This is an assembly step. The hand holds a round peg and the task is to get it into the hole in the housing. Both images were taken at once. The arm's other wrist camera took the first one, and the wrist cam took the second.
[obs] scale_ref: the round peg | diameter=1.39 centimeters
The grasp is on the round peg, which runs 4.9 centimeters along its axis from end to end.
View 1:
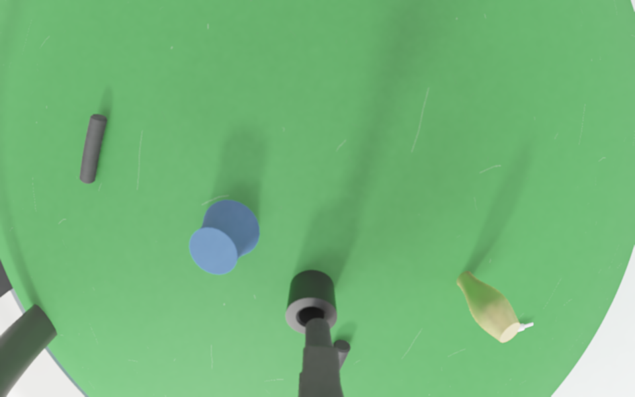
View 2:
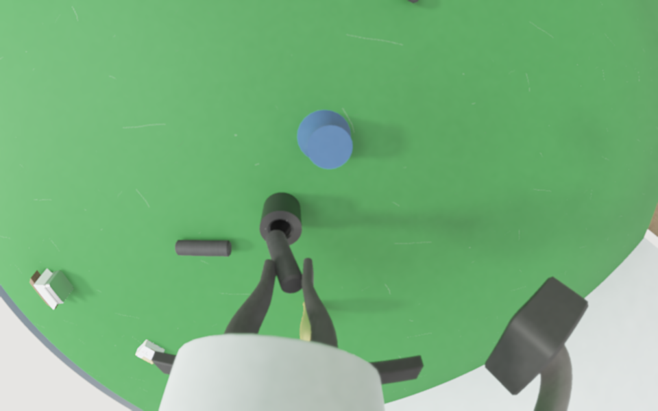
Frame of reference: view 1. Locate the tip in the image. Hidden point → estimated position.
x=317, y=327

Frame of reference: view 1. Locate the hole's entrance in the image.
x=311, y=317

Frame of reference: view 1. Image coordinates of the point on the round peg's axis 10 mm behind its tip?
x=318, y=336

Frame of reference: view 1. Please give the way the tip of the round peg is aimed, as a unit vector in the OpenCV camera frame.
[-0.03, -0.03, 1.00]

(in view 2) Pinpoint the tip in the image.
x=275, y=237

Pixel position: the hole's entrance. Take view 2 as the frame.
x=280, y=229

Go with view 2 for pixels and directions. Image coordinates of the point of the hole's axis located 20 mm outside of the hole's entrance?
x=279, y=247

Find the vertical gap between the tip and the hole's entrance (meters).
0.0032

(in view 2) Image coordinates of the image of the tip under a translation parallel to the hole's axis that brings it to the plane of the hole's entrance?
x=275, y=235

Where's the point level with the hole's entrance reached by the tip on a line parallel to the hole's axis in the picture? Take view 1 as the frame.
x=317, y=323

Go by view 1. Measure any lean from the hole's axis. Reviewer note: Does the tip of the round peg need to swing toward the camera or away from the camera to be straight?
The tip needs to swing 14° toward the camera.

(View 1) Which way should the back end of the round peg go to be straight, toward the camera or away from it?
Away from the camera, by 14°.

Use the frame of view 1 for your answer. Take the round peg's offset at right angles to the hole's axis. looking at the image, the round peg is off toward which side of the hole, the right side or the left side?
the right side

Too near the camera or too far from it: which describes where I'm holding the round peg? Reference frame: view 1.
Too far from it.

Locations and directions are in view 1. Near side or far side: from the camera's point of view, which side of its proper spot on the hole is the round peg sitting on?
Far side

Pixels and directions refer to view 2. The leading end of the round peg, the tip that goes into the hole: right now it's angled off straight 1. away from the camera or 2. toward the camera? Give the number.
1

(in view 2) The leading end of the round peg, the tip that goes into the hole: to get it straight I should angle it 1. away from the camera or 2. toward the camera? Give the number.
2

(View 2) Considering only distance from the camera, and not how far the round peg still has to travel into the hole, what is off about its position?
It is too far from the camera

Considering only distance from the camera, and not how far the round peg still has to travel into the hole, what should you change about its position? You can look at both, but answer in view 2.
Move it closer to the camera
